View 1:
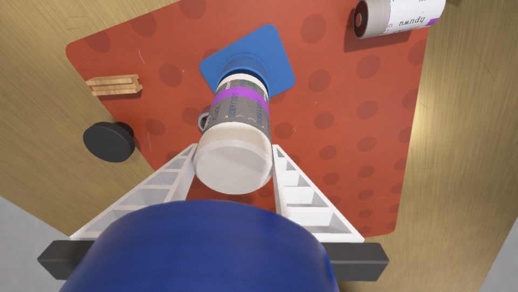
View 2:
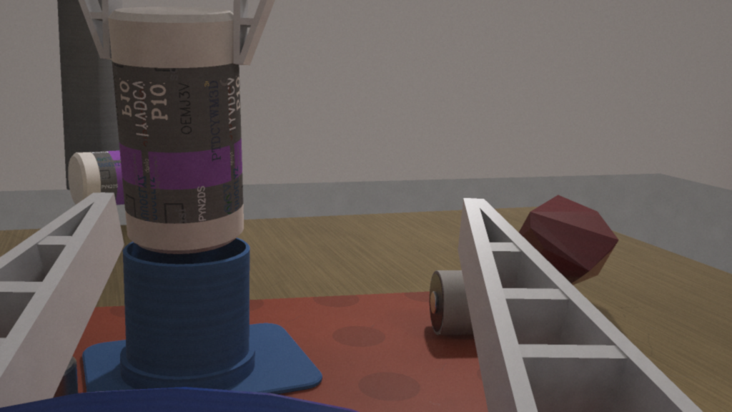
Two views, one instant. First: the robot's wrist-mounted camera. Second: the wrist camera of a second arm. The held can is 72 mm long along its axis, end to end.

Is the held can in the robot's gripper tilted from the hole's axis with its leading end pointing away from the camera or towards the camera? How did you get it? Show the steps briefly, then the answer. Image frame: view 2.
If it were straight, the held can would be seen about 75° from end-on
It's seen about 69° from end-on
Its tail end leans 75 - 69 = 6° towards the camera, so its leading end points away from the camera
Final answer: Away
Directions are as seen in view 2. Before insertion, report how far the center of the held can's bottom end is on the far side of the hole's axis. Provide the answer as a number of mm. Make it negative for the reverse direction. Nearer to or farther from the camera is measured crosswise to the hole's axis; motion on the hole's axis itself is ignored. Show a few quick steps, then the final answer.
View 2: leading end at (187, 234), hole at (187, 247)
View 1: leading end at (242, 97), hole at (242, 95)
Let g be the gap along the axis, d the offset away from view 2's camera, and s the offset to the right in view 2
s ≈ -0.1 mm
In view 2 it looks 4.3 mm out along the axis: 0.96 g + 0.27 d = 4.3
In view 1 it looks 1.6 mm out along the axis: 0.36 g - 0.83 d - 0.42 s = 1.6
Solving: g = 4.5 mm, d = 0.1 mm
Final answer: 0.1
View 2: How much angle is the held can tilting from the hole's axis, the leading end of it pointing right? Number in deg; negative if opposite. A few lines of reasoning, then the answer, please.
Leading end at (187, 234)
50 mm back along its center line: (178, 83)
If it were straight, that would be at (184, 81)
The difference has a component of 6.7 px left
At about 3.3 px/mm, that's 6.7 / 3.3 = 2.0 mm
Its tail end leans asin(2.0 / 50) = 2° that way, so its leading end points right
Final answer: 2
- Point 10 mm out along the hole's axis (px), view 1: (241, 100)
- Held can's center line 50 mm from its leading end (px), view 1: (236, 142)
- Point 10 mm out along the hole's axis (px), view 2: (187, 217)
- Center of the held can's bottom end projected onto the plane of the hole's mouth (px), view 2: (187, 247)
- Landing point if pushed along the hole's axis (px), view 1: (242, 95)
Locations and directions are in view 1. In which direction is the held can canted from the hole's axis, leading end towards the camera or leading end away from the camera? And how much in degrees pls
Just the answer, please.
Towards, 7°
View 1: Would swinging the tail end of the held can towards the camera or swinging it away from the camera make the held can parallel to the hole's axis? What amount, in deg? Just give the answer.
Towards, 7°
